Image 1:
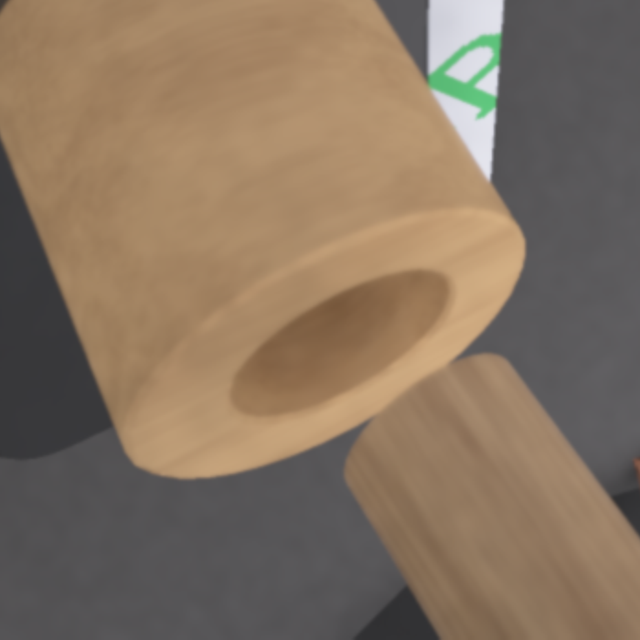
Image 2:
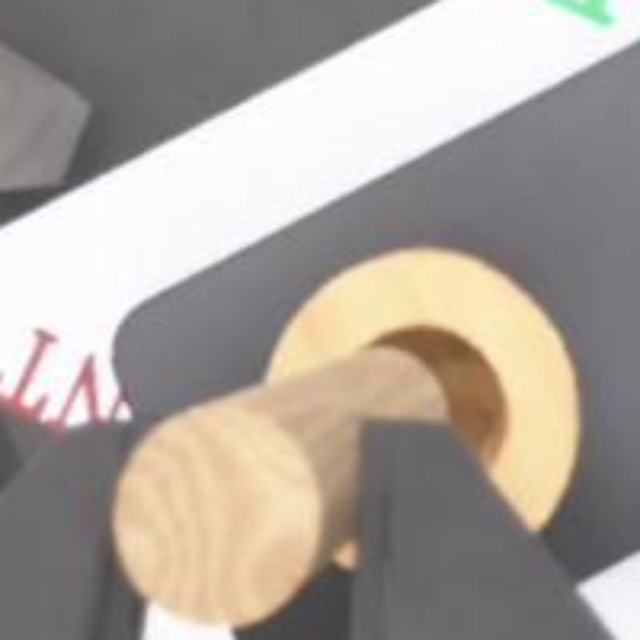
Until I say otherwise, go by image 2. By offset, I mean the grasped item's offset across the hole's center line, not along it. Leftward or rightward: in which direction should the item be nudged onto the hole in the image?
Rightward
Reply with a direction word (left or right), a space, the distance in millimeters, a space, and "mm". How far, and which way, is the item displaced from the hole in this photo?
left 3 mm
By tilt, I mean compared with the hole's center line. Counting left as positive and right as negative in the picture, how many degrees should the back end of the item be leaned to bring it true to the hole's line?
-8°
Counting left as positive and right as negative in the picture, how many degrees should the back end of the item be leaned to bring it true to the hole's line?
-8°
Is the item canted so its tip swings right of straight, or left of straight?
Right
